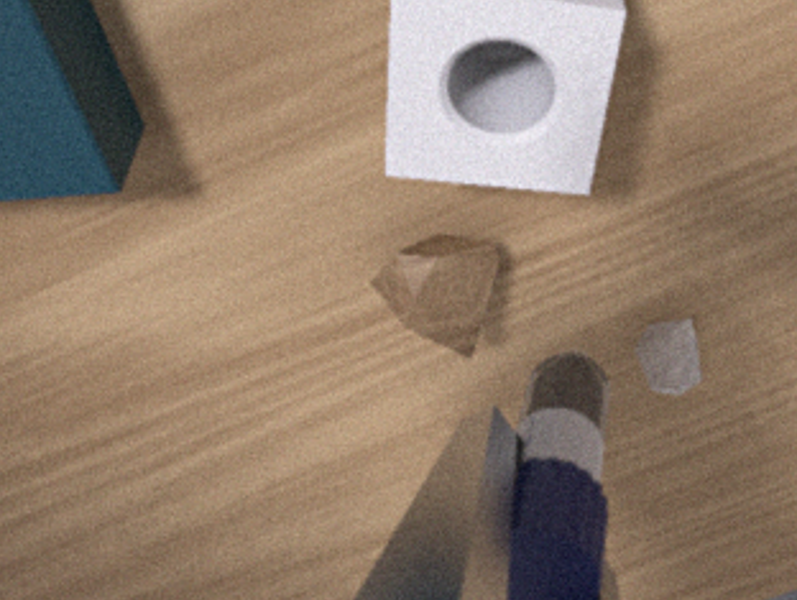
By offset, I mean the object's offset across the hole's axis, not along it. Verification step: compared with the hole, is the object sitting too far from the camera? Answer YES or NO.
YES
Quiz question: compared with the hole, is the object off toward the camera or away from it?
Away from it
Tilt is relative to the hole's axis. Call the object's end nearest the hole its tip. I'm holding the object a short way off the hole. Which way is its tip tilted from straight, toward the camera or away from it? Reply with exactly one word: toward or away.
away
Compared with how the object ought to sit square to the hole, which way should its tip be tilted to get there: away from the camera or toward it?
Toward it
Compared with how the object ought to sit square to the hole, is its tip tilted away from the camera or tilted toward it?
Away from the camera
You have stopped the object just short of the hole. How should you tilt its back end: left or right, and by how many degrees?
Right, 9°
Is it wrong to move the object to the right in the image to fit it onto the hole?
Yes
